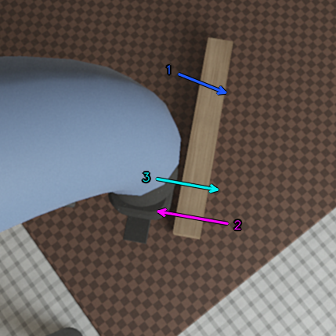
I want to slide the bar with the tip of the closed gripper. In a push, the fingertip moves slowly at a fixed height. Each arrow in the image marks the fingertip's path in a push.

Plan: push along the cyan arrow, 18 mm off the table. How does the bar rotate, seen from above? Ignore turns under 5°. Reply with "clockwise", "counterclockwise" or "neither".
counterclockwise
